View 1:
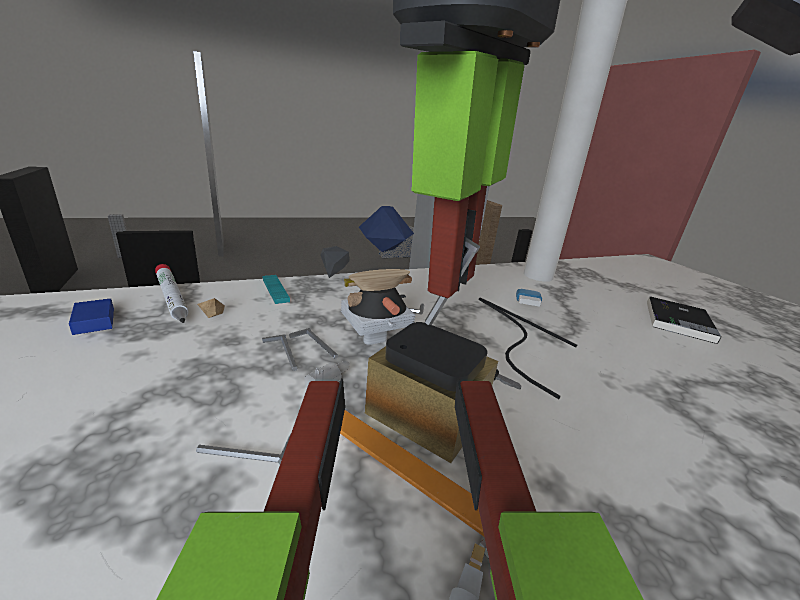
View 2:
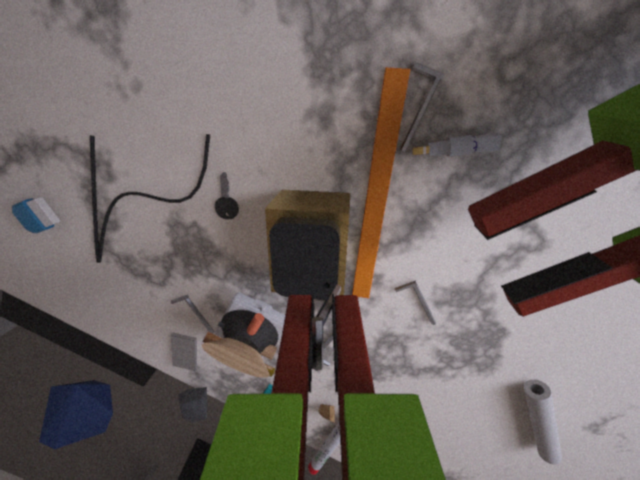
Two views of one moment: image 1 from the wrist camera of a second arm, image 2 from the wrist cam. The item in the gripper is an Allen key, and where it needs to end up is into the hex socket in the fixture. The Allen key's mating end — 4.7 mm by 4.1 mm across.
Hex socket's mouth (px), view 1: [403, 347]
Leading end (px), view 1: [428, 323]
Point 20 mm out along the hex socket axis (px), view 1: [406, 319]
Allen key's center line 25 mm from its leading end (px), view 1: [449, 287]
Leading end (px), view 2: [337, 288]
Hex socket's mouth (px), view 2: [326, 285]
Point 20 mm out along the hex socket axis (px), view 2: [323, 304]
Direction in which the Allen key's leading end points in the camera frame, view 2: [0.20, -0.09, 0.97]
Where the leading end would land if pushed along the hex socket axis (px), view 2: [339, 262]
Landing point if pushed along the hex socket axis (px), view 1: [422, 364]
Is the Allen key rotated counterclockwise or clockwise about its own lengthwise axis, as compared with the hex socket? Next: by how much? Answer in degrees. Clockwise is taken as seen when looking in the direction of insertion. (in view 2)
Can't tell exactly from this view: somewhere between 15° clockwise and 21° counterclockwise. A closer look or another angle would help.
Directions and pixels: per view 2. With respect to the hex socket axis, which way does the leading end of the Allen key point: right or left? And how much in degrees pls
8° right
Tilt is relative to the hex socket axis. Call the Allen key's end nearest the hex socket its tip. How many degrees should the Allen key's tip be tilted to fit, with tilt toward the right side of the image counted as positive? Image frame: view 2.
-8°
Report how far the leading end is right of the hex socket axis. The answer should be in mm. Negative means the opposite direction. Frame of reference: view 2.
7
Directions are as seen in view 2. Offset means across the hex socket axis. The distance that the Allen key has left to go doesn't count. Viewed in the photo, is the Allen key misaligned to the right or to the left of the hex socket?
Right
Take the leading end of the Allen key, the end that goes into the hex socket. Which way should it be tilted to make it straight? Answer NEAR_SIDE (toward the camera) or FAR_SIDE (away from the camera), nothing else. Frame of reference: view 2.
NEAR_SIDE
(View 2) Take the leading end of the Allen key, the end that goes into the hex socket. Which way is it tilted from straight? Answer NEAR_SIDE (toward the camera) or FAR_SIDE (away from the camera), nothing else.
FAR_SIDE
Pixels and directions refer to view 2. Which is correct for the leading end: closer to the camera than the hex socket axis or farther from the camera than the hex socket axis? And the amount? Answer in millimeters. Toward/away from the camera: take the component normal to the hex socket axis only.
19 mm closer
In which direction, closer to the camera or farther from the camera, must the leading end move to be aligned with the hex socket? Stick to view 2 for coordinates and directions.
Farther
